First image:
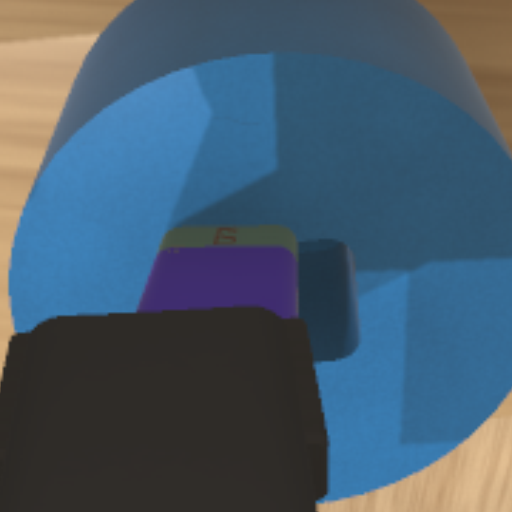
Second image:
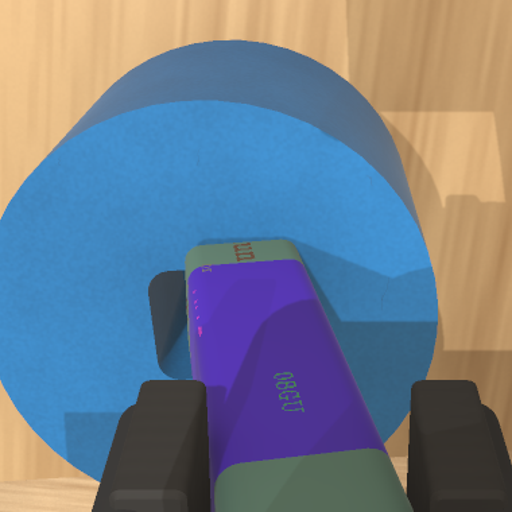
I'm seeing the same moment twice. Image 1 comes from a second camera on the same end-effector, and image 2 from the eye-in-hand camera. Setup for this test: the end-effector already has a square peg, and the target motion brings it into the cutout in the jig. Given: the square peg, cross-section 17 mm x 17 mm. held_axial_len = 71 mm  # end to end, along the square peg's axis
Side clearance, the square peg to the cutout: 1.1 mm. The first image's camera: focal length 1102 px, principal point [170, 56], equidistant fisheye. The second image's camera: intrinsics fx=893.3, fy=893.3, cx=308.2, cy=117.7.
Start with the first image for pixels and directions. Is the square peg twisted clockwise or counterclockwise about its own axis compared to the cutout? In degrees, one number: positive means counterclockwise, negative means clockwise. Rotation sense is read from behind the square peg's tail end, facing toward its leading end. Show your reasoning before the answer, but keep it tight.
Across its leading end, its midline runs from [167, 289] to [294, 287]
Matched to the cutout, that would run from [167, 293] to [294, 282]
So it's rolled about 4° clockwise
Answer: -4
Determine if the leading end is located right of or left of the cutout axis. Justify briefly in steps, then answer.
Leading end at [230, 288], cutout at [284, 306]
Gap along the axis ≈ 2.8 mm
Pushed straight in, it lands at [231, 276]
Its miss has a component of 53.3 px left
Scale that way ≈ 7.71 px/mm
Offset = 53.3 / 7.71 = 6.9 mm
Answer: left
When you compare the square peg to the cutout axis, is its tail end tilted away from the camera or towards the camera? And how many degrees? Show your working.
If it were straight, the square peg would be seen about 32° from end-on
It's seen about 22° from end-on
Its tail end leans 32 - 22 = 10° towards the camera, so its leading end points away from the camera
Answer: towards, 10°
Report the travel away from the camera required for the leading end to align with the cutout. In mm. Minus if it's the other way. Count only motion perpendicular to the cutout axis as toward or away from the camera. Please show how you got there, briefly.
The first image: leading end at [230, 288], cutout at [284, 306]
The second image: leading end at [242, 293], cutout at [213, 323]
Let g be the gap along the axis, d the offset away from the first image's camera, and s the offset to the right in the first image
s ≈ -6.9 mm
In the first image it looks -2.6 mm out along the axis: 0.55 g + 0.83 d + 0.04 s = -2.6
In the second image it looks 3.3 mm across the axis (right is positive): -0.98 d + 0.19 s = 3.3
Solving: g = 2.9 mm, d = -4.7 mm
Answer: 4.7
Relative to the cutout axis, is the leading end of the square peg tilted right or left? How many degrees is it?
right, 2°
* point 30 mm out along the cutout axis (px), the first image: [290, 457]
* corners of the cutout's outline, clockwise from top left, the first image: [202, 251], [352, 236], [361, 357], [220, 371]
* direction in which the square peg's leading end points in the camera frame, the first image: [0.11, -0.17, 0.98]
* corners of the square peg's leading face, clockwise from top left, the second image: [186, 247], [294, 239], [294, 336], [190, 346]
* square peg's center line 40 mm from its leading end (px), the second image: [283, 449]
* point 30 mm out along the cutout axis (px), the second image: [187, 442]
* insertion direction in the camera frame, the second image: [0.01, -0.28, 0.96]
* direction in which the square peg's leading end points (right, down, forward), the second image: [-0.18, -0.24, 0.95]
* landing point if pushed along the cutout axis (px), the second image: [243, 284]
